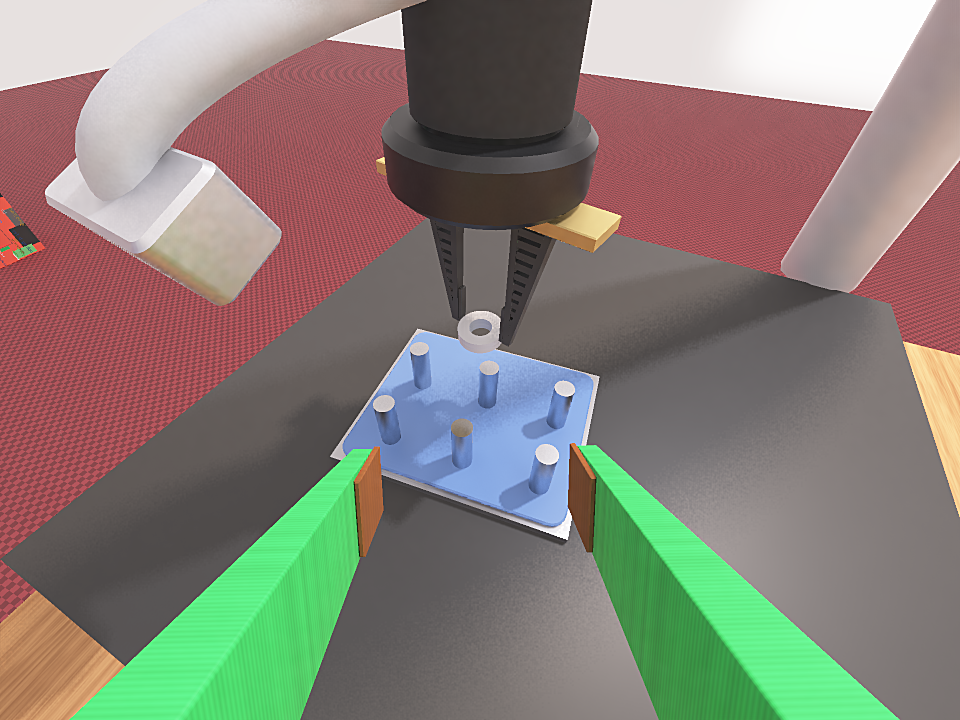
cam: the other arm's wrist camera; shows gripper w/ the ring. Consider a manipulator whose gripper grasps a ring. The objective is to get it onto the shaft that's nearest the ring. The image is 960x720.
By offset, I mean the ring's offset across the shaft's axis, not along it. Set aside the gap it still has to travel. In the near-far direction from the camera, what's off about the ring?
It's too far from the camera.
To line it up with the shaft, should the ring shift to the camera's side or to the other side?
the camera's side
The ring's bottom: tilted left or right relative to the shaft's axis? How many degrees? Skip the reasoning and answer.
Right, 4°
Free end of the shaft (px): [489, 367]
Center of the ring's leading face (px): [481, 336]
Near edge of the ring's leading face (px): [480, 353]
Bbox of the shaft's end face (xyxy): [479, 360, 499, 375]
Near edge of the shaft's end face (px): [489, 375]
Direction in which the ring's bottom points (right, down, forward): [0.04, 0.62, 0.79]
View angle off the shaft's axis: 43°
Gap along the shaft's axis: 21.9 mm
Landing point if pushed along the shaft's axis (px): [479, 362]
